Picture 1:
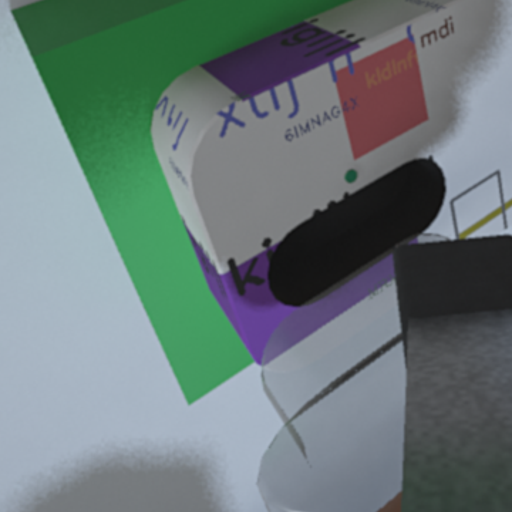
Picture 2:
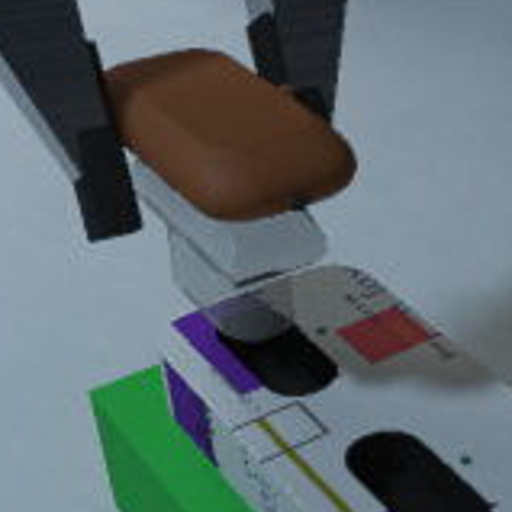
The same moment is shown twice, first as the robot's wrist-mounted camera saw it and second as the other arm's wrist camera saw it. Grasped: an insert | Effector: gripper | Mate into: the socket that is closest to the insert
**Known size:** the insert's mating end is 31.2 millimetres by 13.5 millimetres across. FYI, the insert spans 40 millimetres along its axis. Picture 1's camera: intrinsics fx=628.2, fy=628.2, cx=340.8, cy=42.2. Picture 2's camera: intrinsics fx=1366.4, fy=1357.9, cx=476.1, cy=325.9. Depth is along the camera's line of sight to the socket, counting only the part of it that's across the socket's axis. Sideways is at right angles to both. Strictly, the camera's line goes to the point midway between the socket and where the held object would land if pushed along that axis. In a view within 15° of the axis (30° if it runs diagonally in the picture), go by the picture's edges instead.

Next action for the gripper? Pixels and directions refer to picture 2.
Swing the insert's rear end 2° to the left, pivoting on its leading end. Move the insert 6 mm to the right and 5 mm nearer to the camera. Then slide it straight in.

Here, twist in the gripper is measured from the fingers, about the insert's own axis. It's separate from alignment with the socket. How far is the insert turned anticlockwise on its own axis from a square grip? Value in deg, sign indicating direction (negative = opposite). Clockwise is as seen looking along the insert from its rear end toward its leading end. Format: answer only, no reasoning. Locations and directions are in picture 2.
8

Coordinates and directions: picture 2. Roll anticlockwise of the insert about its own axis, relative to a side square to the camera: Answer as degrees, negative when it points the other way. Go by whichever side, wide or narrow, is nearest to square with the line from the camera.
24
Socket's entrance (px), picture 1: (363, 230)
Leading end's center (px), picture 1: (363, 311)
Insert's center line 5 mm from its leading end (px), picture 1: (384, 333)
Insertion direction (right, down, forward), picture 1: [-0.52, -0.23, 0.82]
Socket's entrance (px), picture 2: (275, 350)
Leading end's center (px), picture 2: (233, 299)
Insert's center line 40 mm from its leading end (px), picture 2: (212, 95)
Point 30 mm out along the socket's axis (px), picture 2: (256, 208)
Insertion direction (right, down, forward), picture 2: [0.02, 0.82, 0.57]
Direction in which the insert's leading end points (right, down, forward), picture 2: [-0.01, 0.84, 0.55]
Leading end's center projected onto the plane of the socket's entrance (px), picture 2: (239, 339)
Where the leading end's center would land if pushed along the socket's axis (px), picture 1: (328, 274)

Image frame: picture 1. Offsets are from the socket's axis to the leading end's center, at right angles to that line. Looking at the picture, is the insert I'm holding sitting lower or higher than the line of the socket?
lower

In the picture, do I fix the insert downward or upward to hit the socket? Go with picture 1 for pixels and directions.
Fix it upward in the picture.
